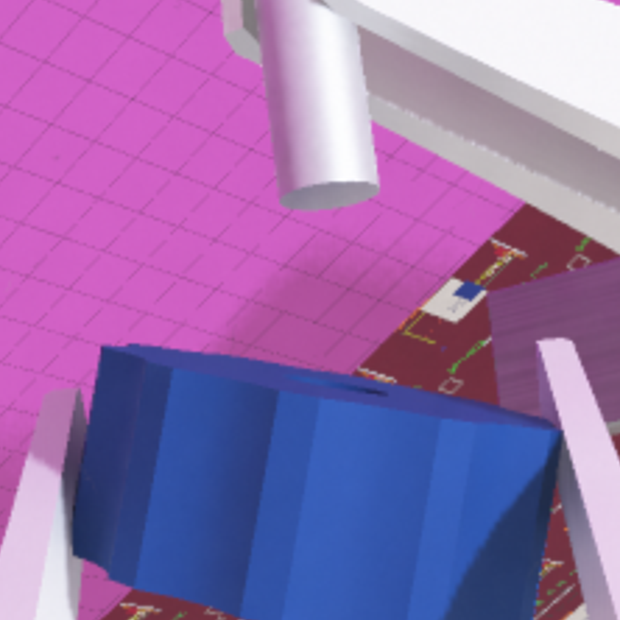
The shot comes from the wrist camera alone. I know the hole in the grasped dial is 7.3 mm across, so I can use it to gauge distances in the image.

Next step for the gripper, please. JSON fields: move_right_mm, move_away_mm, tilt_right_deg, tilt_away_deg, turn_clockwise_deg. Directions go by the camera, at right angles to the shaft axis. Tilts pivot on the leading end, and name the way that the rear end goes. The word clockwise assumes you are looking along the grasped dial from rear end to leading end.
{"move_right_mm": 1.3, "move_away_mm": -0.5, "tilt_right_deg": 17, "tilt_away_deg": -13, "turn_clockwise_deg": 0}
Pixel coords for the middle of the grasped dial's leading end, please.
(335, 384)
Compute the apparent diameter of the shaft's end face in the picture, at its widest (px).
101
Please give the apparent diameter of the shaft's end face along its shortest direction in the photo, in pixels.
27
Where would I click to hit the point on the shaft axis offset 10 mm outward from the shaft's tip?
(348, 337)
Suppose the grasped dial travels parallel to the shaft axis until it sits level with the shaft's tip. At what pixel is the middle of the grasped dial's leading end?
(311, 200)
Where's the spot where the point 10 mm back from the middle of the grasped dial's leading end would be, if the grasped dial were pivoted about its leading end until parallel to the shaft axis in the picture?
(354, 533)
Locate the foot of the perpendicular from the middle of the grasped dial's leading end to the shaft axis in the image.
(354, 381)
